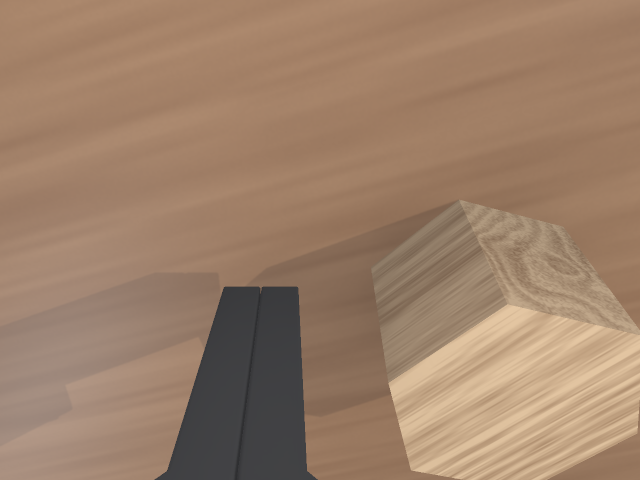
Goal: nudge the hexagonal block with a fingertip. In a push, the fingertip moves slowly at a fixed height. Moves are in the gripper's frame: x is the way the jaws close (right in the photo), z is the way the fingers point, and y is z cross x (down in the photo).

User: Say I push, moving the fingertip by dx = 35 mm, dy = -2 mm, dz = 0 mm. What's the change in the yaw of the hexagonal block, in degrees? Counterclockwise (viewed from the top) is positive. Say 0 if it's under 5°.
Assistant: -17

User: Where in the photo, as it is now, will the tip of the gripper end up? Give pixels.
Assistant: (445, 310)

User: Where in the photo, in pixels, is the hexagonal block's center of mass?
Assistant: (491, 342)

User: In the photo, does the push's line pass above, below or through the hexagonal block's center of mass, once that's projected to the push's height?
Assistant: Above it
